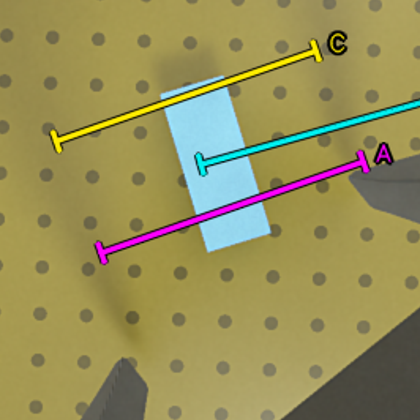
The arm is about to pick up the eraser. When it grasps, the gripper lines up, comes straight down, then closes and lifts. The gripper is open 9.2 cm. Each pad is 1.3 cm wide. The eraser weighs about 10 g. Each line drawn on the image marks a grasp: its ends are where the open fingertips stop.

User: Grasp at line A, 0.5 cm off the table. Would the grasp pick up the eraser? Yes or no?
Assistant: Yes
